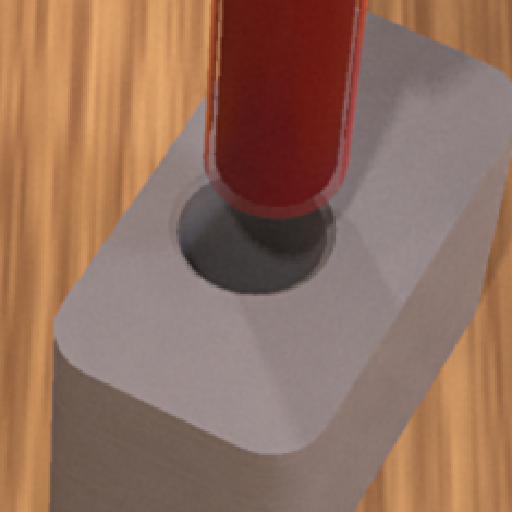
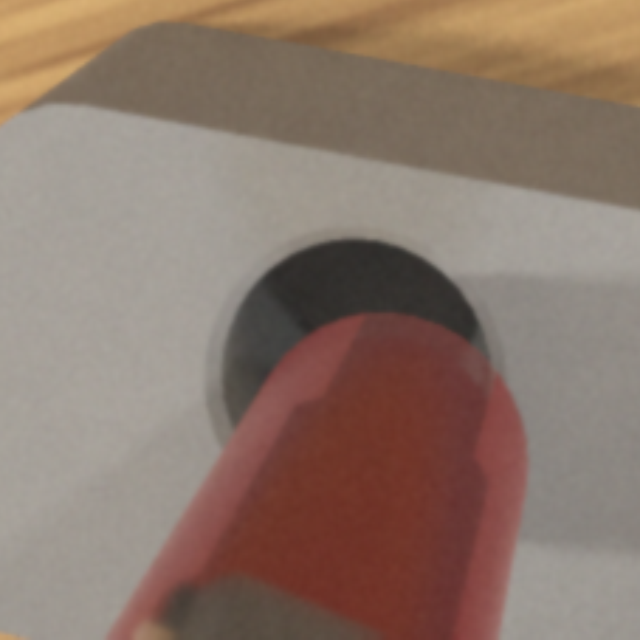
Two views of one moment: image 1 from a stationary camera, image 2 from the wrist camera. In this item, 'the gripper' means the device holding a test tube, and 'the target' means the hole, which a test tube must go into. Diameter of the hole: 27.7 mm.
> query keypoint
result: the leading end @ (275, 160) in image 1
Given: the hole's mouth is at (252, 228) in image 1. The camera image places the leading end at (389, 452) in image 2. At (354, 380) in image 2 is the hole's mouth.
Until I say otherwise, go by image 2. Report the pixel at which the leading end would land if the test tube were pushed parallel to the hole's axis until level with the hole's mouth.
(399, 399)

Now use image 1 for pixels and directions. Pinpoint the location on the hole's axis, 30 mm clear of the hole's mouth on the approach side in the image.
(264, 126)

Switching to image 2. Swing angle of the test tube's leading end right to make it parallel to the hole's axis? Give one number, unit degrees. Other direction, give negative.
-4

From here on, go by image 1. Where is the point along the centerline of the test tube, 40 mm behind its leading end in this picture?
(287, 27)

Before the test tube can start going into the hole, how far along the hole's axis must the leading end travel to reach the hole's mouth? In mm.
15.4 mm

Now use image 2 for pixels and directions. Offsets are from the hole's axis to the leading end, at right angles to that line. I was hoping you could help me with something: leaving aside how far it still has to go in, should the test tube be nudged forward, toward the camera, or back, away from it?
forward

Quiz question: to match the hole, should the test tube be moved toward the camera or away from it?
Toward it

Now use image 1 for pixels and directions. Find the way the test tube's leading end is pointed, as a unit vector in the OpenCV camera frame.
[0.03, 0.44, 0.90]

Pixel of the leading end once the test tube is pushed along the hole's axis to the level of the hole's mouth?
(269, 212)

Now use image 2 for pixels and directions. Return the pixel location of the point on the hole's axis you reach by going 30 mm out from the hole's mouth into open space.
(325, 489)

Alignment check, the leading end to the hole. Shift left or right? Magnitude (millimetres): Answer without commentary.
Left, 4.8 mm

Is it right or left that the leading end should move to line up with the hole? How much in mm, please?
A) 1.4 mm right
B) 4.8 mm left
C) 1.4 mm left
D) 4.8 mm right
B

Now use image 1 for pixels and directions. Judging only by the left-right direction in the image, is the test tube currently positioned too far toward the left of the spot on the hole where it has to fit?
No
